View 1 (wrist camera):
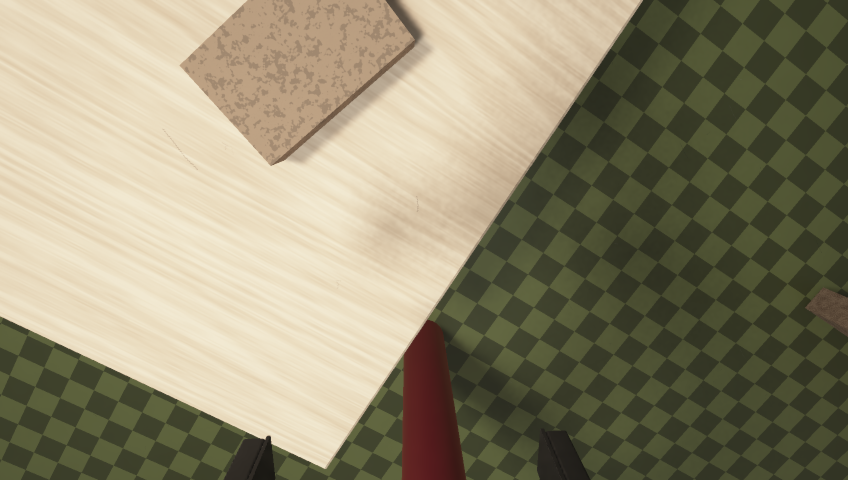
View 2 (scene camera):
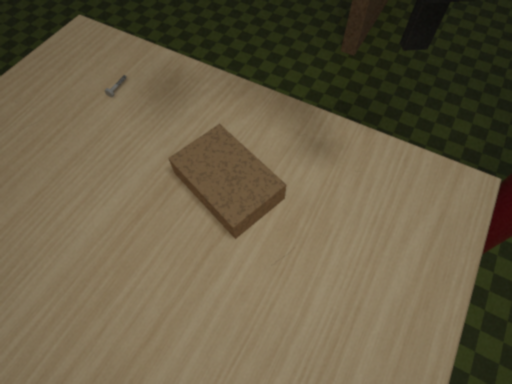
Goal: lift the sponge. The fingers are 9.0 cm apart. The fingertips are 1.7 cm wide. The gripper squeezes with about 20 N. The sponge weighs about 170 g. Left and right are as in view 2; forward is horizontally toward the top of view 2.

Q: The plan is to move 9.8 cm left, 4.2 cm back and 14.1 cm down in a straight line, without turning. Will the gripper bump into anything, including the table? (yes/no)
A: yes
